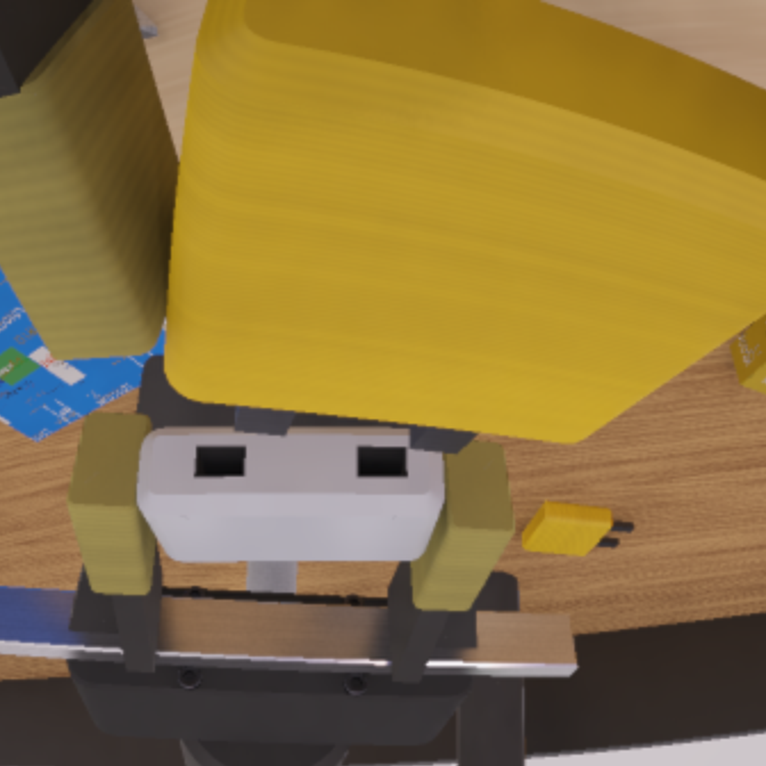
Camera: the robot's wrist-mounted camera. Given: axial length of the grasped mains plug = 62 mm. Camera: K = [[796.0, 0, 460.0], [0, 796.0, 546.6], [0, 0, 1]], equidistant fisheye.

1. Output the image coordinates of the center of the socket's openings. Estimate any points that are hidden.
[300, 461]
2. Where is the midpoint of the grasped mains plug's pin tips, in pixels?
[348, 429]
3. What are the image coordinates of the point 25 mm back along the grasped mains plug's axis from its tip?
[408, 336]
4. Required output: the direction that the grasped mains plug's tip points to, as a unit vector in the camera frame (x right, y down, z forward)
[-0.36, 0.22, 0.91]
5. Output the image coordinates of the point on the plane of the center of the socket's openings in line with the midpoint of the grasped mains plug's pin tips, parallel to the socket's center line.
[345, 462]
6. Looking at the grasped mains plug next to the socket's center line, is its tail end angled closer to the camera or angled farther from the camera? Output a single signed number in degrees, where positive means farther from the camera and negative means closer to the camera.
-5
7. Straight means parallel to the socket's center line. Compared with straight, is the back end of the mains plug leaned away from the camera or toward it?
Toward the camera
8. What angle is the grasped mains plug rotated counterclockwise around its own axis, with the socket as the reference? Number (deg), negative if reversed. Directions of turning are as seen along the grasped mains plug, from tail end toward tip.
-1
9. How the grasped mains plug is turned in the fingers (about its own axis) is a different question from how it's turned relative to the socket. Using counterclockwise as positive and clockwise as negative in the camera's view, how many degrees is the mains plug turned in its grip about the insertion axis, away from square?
+3°
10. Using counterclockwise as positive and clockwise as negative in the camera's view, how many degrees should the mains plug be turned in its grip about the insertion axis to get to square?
-3°
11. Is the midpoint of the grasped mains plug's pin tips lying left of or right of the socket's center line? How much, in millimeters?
6.1 mm right
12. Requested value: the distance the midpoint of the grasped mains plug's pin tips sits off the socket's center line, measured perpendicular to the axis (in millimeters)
6.1
